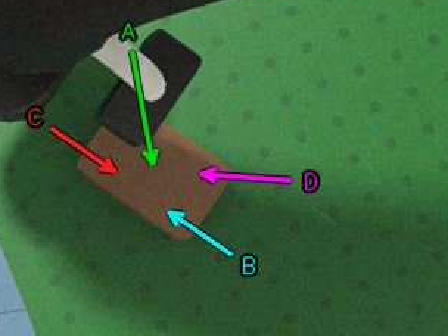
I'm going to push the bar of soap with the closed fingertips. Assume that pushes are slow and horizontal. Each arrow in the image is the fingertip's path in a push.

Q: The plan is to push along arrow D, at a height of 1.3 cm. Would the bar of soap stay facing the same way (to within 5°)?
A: Yes
